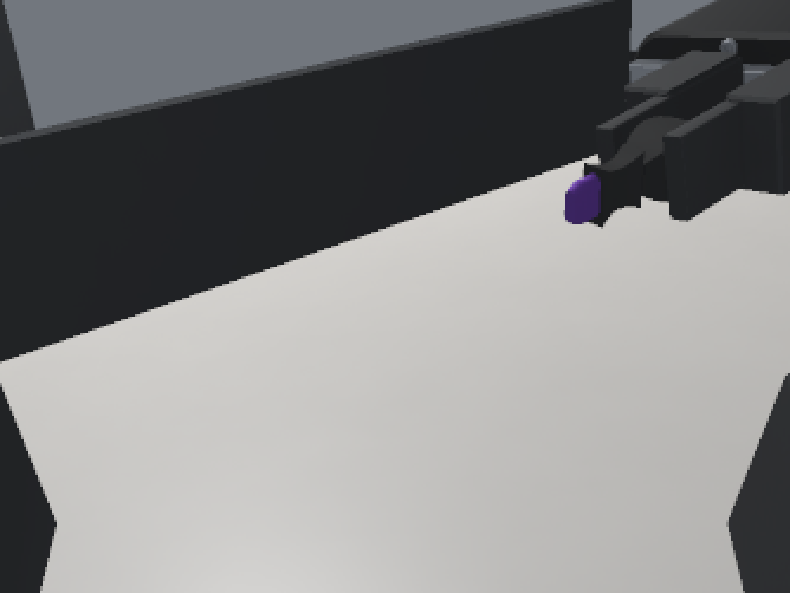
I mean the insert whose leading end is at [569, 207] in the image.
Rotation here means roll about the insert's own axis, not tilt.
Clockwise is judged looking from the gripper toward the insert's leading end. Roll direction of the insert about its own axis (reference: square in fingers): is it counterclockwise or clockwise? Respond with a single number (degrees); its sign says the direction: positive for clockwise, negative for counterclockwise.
-10
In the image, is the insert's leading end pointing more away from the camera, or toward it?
Toward
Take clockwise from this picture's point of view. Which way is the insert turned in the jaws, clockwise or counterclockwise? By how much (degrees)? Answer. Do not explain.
Clockwise, 10 degrees
